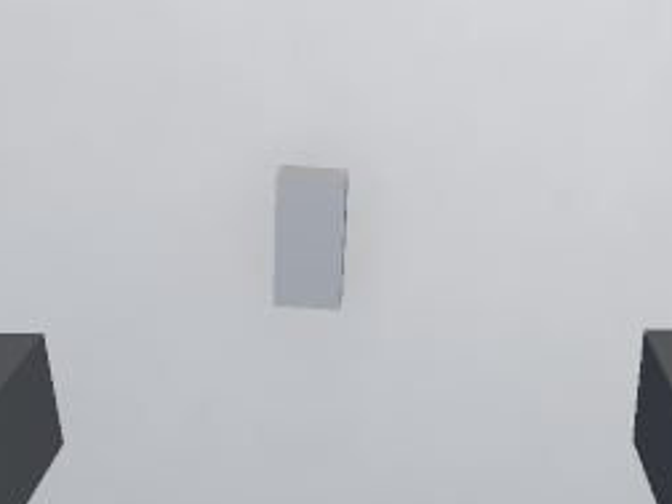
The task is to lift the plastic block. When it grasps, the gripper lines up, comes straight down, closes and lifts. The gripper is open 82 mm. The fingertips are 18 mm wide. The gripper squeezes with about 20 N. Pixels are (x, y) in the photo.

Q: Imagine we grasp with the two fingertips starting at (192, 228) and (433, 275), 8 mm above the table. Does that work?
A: Yes.
